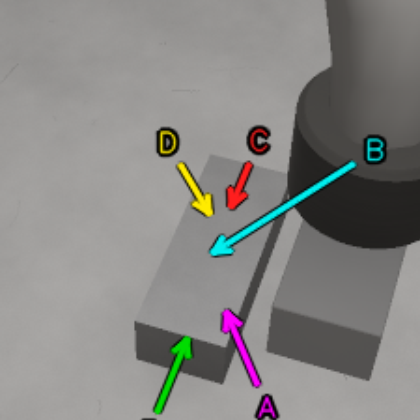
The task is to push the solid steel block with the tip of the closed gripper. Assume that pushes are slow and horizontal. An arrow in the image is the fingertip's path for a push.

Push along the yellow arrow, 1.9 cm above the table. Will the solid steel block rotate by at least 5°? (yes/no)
yes
